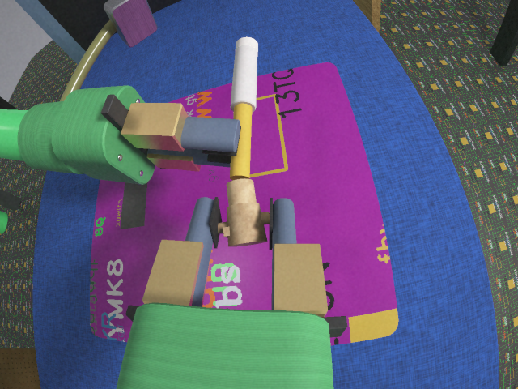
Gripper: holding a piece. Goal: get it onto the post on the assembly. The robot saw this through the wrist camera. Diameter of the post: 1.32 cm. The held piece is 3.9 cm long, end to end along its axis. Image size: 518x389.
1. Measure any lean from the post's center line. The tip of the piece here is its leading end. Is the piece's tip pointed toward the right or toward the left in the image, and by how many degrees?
Toward the left, 9°
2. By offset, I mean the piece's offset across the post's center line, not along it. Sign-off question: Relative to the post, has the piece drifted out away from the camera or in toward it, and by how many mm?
In toward the camera, 3 mm
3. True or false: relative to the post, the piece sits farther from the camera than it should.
False
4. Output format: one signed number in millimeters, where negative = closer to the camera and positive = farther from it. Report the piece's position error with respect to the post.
-3
